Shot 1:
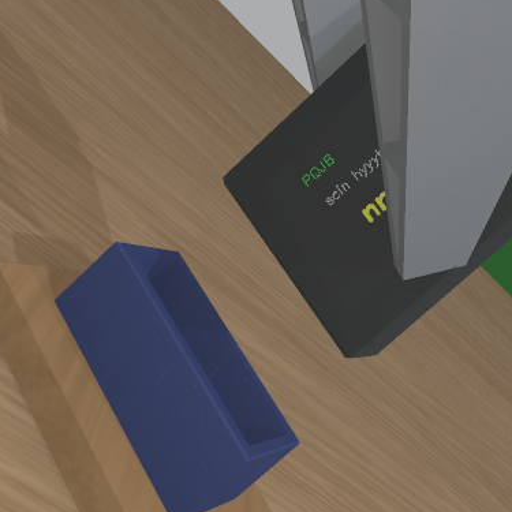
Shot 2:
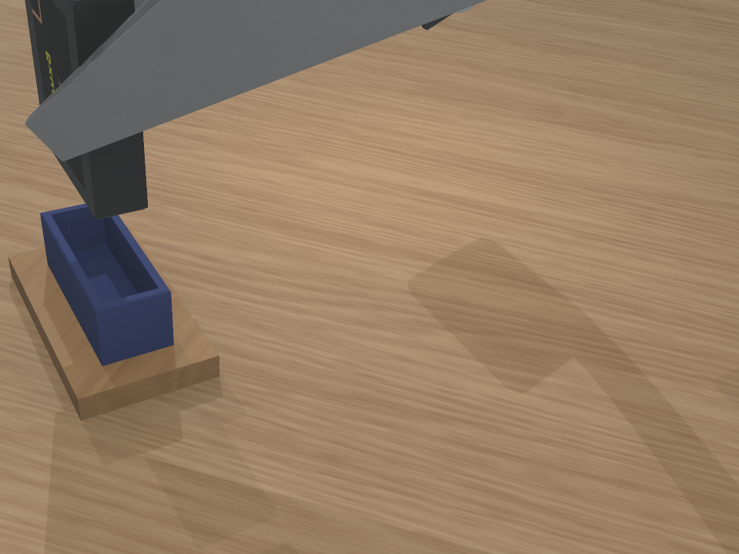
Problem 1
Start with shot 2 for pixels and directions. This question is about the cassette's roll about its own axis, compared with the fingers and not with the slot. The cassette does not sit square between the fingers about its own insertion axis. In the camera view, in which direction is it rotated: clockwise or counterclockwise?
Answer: Counterclockwise
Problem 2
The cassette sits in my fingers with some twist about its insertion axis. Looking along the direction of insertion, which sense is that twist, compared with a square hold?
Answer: Counterclockwise
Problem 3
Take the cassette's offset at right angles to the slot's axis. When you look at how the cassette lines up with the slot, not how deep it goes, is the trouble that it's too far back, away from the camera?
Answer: Yes
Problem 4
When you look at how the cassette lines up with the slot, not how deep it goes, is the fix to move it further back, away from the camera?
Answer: No
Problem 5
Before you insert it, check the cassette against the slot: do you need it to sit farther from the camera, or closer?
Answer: Closer
